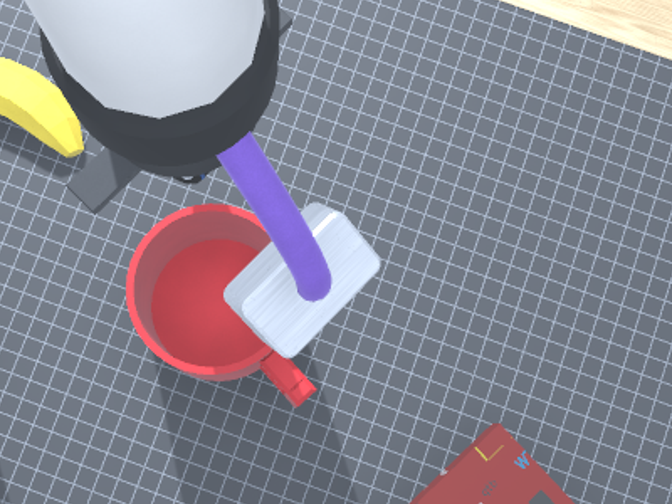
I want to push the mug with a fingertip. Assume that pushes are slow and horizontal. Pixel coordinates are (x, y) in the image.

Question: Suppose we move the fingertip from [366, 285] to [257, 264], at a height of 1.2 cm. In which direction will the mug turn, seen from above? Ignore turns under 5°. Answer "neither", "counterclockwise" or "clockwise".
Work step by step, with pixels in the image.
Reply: In the image, it goes mostly left.
The center of mass is at [224, 308]. Projected to the push's height, it's at [225, 313].
The push's line passes above the center of mass.
Pushing left, above the center of mass, turns it counterclockwise.
Answer: counterclockwise
